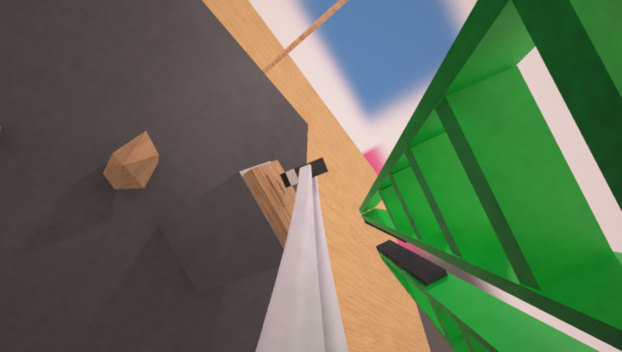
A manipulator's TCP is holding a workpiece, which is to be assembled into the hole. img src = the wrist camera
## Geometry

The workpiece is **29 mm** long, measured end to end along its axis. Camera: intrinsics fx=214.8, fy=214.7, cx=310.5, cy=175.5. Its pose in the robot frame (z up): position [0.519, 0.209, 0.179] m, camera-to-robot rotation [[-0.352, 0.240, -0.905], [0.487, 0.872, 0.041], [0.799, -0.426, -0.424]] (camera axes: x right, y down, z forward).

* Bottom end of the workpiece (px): [283, 181]
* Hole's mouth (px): [281, 187]
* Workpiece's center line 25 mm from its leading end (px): [318, 166]
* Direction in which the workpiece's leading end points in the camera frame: [-0.90, 0.35, 0.24]
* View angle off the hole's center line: 57°
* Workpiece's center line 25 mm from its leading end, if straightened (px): [314, 163]

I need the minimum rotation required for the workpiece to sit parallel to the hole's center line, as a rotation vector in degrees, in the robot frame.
[7, 11, 0]

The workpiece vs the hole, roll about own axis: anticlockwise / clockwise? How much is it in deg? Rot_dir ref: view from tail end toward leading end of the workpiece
Hard to tell from this view: somewhere between 3° clockwise and 26° anticlockwise. A closer look or another angle would help.

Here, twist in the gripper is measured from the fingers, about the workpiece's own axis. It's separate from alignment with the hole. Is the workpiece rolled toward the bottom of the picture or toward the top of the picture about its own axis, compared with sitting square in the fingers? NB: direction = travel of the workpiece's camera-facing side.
Up

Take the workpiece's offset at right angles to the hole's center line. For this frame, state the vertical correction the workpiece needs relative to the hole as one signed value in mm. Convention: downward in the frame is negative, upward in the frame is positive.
-2.8 mm

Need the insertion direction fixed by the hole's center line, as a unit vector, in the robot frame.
[0.00, 0.00, -1.00]

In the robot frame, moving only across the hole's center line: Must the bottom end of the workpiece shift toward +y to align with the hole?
Yes

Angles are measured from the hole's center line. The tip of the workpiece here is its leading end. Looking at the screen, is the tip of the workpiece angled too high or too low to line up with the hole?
Too high

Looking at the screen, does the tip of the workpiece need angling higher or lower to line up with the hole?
Lower

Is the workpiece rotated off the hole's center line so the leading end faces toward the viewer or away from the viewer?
Toward

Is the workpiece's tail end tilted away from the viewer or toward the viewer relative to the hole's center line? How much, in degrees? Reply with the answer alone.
Away, 11°
